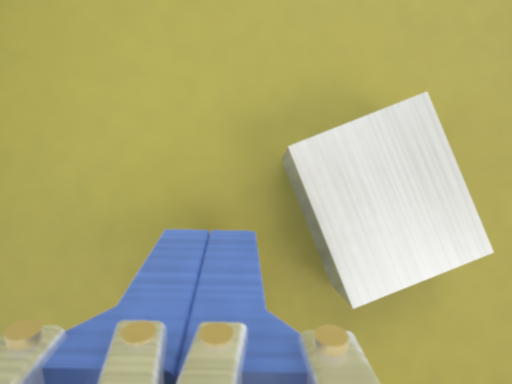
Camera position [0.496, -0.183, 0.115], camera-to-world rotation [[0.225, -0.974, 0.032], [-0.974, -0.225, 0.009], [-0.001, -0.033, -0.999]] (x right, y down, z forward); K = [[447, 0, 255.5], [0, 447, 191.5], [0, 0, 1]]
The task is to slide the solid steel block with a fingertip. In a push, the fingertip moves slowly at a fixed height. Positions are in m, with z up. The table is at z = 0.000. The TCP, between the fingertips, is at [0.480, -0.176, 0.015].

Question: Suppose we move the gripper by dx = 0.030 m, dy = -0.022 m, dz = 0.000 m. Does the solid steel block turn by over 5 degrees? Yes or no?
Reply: Yes
